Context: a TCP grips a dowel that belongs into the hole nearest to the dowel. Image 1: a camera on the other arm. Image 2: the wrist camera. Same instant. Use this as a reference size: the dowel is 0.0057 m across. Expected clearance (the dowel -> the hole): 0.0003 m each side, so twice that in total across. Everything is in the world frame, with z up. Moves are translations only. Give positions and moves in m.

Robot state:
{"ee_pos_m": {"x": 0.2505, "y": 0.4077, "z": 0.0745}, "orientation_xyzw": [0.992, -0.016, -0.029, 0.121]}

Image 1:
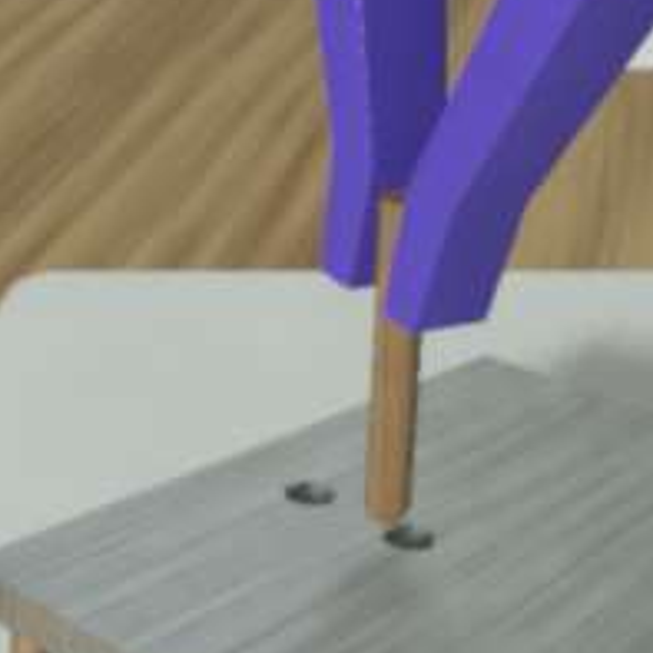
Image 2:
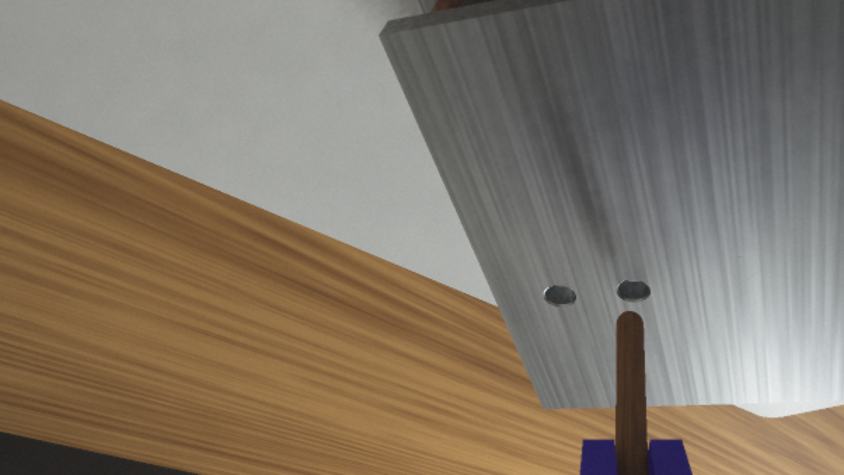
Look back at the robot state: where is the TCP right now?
{"x": 0.2505, "y": 0.4077, "z": 0.0745}
